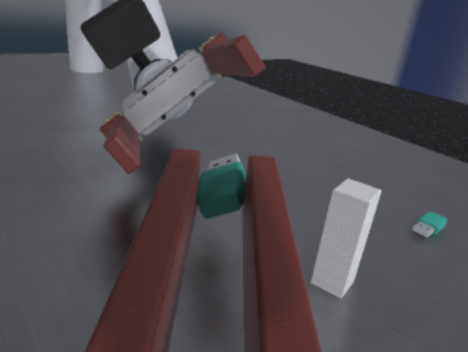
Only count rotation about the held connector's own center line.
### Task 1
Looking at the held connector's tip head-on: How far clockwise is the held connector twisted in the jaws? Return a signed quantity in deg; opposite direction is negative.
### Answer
24
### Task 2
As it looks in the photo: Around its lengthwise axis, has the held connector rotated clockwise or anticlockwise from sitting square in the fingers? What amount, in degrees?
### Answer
anticlockwise, 24°
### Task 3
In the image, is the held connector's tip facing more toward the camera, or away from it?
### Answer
away
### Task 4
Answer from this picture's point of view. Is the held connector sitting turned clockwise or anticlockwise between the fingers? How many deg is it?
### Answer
anticlockwise, 24°
